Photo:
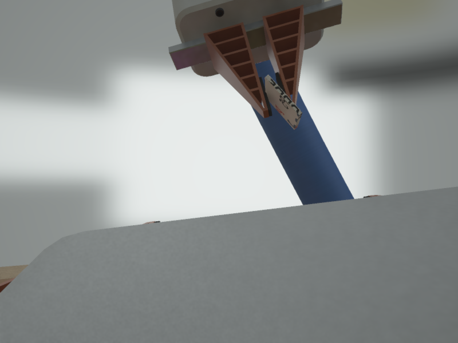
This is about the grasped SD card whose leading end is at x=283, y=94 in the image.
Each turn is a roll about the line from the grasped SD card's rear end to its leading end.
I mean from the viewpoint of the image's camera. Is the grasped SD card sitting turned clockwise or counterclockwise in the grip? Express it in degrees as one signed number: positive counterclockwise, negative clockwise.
26
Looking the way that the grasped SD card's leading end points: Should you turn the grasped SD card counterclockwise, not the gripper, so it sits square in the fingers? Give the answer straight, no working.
yes
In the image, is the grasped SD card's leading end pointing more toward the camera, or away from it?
toward
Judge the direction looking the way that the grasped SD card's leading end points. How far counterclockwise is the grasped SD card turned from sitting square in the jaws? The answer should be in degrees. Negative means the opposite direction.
-26
